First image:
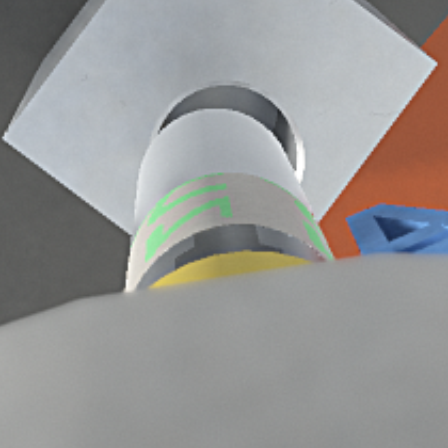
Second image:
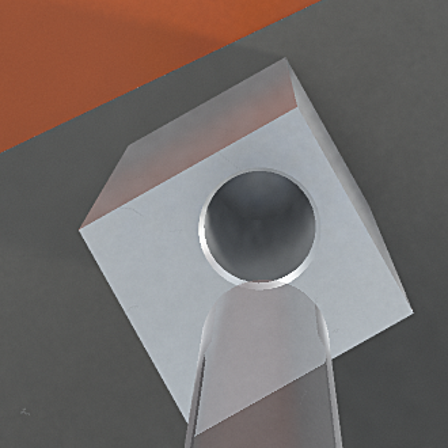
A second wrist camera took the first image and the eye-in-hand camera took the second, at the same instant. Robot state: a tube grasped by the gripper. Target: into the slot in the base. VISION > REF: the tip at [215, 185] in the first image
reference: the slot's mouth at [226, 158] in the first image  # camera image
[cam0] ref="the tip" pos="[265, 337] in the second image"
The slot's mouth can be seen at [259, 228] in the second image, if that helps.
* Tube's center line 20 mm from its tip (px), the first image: [221, 224]
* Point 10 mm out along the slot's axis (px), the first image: [229, 176]
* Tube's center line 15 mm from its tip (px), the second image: [264, 397]
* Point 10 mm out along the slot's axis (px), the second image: [260, 248]
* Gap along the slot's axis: 31 mm
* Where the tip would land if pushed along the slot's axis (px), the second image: [263, 257]
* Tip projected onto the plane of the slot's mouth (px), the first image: [207, 126]
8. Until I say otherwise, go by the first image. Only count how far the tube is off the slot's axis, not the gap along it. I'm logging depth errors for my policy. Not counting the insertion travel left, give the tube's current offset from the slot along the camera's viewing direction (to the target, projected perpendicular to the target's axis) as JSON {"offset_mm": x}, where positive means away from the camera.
{"offset_mm": -6}
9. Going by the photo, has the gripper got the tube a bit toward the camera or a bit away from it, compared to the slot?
A bit toward the camera, 6 mm.
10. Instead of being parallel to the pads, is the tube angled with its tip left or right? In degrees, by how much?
1 degree left
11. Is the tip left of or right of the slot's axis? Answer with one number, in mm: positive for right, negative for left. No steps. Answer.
-2
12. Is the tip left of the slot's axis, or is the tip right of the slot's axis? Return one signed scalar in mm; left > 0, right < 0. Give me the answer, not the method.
2
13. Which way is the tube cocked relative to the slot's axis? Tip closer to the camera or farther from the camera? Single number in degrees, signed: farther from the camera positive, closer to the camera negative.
4
